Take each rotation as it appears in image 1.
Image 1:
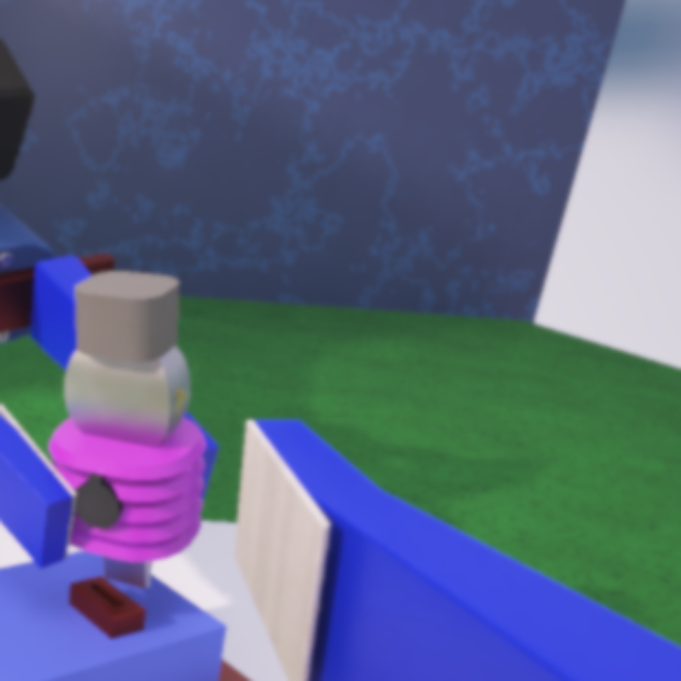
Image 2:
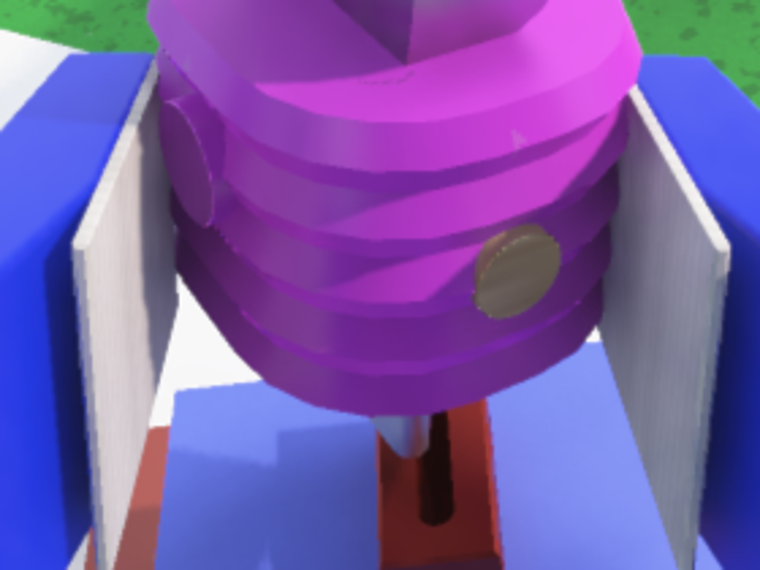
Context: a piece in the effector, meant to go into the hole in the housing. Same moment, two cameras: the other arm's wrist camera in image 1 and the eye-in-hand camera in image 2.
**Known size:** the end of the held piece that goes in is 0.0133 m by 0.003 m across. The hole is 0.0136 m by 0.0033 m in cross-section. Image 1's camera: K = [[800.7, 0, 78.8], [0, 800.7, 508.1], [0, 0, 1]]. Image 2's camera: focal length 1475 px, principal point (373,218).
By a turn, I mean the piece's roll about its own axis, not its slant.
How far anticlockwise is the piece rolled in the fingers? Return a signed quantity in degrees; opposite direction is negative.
30
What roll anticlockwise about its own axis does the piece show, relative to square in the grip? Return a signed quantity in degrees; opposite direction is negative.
30
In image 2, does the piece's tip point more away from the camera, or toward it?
Away
